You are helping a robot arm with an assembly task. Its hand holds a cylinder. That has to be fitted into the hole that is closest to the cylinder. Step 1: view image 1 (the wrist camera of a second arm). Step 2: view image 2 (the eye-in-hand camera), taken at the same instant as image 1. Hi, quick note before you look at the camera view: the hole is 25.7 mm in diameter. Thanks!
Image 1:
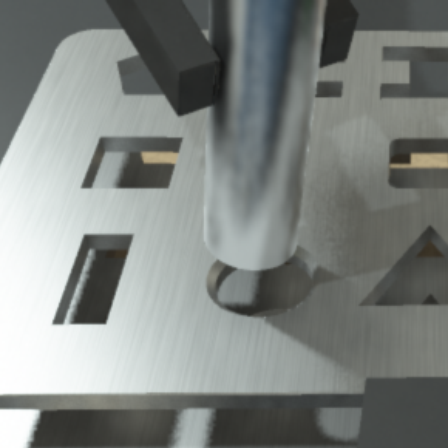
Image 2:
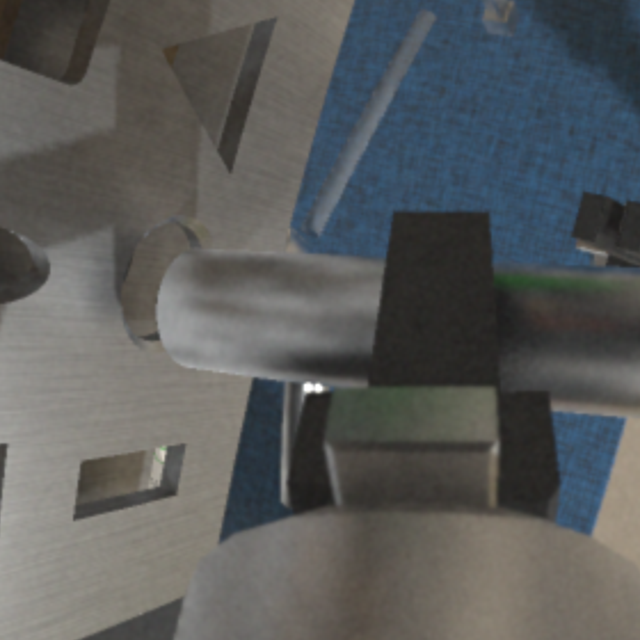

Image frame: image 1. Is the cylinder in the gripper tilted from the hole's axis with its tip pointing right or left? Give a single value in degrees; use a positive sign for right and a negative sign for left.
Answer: -11

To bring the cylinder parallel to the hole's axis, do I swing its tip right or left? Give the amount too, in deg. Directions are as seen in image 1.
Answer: 11° right

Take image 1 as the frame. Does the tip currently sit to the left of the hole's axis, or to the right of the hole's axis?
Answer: Left

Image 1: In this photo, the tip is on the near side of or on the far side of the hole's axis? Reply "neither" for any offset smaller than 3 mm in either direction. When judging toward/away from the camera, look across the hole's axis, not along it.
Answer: Far side

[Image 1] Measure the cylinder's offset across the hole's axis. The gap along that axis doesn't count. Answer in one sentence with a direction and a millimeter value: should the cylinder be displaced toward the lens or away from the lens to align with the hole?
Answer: It should be displaced 4 mm toward the lens.
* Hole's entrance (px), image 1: [263, 277]
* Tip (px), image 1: [250, 244]
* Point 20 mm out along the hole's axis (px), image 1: [252, 218]
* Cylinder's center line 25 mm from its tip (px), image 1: [256, 166]
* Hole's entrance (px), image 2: [171, 285]
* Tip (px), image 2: [188, 307]
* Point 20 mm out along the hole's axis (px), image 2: [245, 311]
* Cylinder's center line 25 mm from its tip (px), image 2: [293, 317]
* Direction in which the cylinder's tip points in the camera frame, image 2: [-0.95, -0.04, 0.31]
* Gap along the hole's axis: 8 mm
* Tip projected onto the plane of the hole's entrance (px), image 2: [158, 296]
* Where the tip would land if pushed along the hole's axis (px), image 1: [255, 268]
